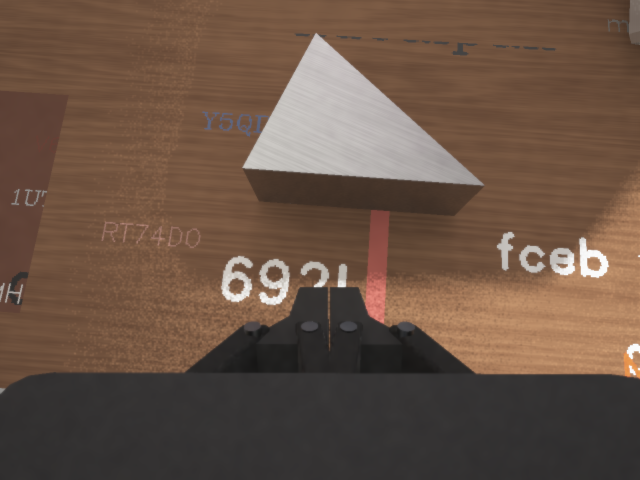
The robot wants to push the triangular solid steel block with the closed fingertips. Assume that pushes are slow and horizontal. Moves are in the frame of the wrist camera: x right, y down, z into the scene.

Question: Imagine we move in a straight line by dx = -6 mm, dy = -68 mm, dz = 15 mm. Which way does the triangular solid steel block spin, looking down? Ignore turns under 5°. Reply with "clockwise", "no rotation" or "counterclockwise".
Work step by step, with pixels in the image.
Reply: The push goes from (329, 302) to (311, 108).
In the image, it goes mostly up.
The center of mass is at (344, 148).
The push's line passes left of the center of mass.
Pushing up, left of the center of mass, turns it clockwise.
Answer: clockwise
